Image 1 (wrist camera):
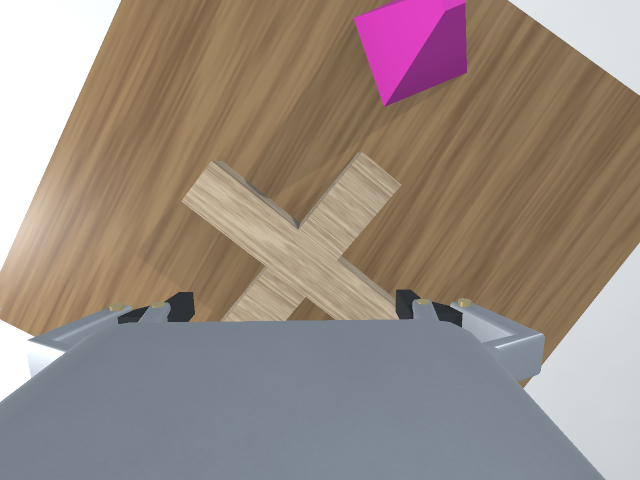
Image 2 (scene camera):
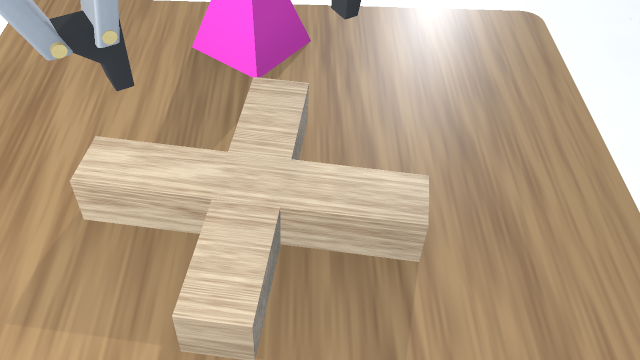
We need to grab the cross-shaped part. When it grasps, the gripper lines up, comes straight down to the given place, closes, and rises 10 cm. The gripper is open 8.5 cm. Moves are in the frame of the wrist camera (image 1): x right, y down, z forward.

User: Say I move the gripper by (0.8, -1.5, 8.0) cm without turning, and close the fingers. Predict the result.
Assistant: It's held firmly, and lifts cleanly.

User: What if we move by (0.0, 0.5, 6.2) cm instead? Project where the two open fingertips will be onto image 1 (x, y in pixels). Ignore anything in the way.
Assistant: (229, 293) and (374, 291)

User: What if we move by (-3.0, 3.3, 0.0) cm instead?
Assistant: (123, 380) and (325, 378)
